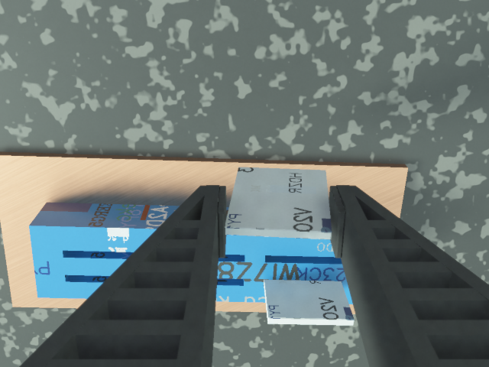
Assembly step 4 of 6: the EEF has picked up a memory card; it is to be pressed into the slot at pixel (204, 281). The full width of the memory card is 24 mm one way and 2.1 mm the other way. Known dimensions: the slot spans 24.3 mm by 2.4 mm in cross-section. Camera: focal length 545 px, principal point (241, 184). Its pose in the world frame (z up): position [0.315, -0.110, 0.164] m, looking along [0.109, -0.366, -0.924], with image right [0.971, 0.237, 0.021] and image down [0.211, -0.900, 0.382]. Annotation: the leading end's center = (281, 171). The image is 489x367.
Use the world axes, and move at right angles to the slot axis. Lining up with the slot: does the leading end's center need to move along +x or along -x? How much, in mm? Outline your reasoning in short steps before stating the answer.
Move right ≈ -23.9 mm, along [0.96, 0.27, 0.00]
Move to the far side ≈ 36.9 mm, along [0.27, -0.96, 0.00]
x: -23.9 × 0.96 + 36.9 × 0.27 = -13.0 mm
=> 13.0 mm -x

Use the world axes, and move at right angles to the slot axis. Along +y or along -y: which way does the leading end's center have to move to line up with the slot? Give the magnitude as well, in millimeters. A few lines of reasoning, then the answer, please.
Move right ≈ -23.9 mm, along [0.96, 0.27, 0.00]
Move to the far side ≈ 36.9 mm, along [0.27, -0.96, 0.00]
y: -23.9 × 0.27 + 36.9 × -0.96 = -41.9 mm
=> 41.9 mm -y

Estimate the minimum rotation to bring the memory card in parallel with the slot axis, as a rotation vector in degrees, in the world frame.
[-6, 5, 0]

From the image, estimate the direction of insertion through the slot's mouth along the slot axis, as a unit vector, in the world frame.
[0.00, 0.00, -1.00]

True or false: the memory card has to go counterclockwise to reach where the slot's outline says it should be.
False.

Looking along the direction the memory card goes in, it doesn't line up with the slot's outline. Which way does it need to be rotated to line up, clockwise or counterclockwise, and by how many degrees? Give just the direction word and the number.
clockwise 2

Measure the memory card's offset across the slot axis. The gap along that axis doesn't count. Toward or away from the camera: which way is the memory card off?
Toward the camera

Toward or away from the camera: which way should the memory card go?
Away from the camera

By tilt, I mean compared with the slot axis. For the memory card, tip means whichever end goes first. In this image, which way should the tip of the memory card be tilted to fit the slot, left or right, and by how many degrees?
Left, 7 degrees

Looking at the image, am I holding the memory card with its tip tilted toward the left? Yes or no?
No

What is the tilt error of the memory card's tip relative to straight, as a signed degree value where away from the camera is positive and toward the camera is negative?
-5°

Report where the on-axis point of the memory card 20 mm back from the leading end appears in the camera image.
(279, 207)

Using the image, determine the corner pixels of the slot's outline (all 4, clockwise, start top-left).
(164, 277), (244, 279), (243, 285), (165, 284)

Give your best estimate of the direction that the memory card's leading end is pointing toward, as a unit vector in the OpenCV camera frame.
[0.09, -0.46, 0.89]

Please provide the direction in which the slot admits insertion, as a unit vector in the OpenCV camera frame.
[-0.02, -0.38, 0.92]

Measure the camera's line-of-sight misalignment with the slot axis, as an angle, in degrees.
33

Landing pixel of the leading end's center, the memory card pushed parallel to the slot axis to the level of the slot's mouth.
(280, 166)
